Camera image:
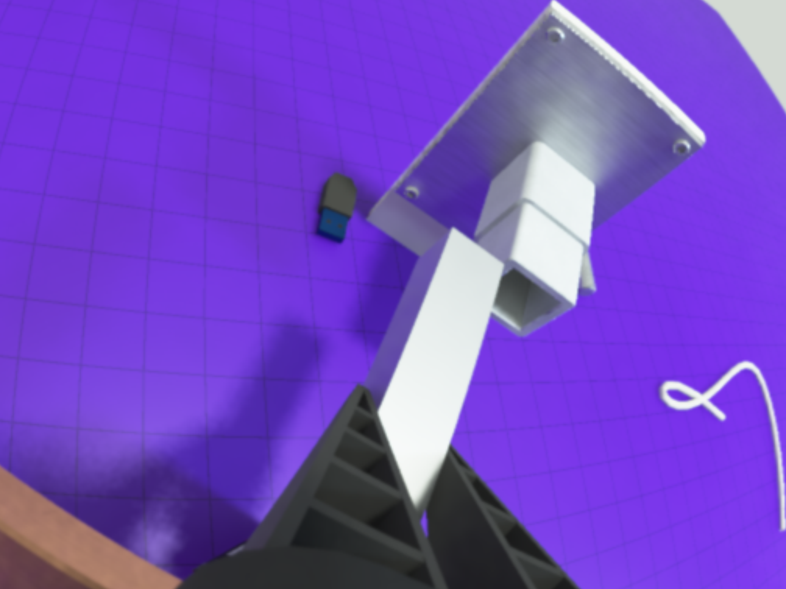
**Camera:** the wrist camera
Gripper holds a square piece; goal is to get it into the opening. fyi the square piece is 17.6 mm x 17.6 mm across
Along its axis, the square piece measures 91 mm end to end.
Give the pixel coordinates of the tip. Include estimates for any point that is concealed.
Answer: (461, 259)
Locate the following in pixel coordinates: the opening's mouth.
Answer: (517, 300)
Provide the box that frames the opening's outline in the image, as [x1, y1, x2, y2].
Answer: [473, 268, 561, 329]
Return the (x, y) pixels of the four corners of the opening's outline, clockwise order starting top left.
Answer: (473, 297), (513, 268), (561, 304), (520, 329)
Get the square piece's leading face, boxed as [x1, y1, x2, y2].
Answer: [424, 229, 499, 286]
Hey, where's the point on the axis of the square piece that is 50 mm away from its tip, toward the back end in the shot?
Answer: (404, 411)
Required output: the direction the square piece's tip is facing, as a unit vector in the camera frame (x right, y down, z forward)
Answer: [0.38, -0.68, 0.63]
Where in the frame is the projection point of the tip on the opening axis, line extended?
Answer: (512, 320)
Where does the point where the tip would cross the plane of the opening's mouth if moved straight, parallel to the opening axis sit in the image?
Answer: (467, 239)
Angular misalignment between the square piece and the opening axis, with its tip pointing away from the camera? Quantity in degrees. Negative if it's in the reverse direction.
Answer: 0
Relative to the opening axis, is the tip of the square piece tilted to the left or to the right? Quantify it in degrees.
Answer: 0 degrees
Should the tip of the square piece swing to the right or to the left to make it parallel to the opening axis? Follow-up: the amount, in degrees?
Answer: 0 degrees
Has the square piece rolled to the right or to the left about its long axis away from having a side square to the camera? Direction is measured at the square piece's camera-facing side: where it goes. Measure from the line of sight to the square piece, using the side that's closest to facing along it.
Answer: Right
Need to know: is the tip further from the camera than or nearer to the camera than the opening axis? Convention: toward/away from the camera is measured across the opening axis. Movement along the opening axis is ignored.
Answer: Nearer
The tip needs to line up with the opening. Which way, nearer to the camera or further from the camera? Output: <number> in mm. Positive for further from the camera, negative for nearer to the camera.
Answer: 20
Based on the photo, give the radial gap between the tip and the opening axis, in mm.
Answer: 28 mm
